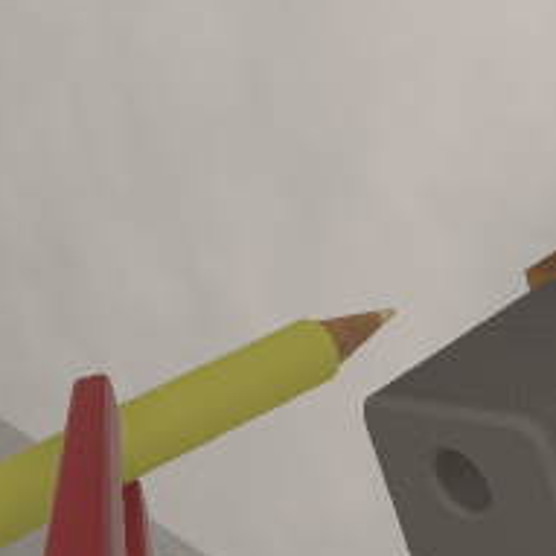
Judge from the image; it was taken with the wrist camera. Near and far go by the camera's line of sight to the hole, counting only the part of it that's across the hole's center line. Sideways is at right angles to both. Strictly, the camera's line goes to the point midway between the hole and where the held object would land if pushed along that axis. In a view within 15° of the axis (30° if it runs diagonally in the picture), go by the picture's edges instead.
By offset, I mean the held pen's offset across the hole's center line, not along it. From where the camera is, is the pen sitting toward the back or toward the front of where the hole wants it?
front
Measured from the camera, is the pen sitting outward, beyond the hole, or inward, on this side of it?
Inward
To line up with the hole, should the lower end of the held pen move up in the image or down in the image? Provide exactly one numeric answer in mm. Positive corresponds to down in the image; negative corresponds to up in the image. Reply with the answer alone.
+29.0
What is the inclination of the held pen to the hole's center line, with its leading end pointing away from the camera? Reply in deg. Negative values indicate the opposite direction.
+3.1
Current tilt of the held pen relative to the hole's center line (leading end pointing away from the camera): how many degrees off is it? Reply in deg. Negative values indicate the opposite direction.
+3.1
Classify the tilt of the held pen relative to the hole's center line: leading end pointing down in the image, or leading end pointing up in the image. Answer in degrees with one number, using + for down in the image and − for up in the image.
+4.0
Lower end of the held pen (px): (393, 311)
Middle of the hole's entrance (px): (457, 484)
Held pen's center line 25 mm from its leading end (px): (277, 368)
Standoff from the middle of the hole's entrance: 5.7 mm
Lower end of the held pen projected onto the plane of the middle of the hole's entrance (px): (418, 296)
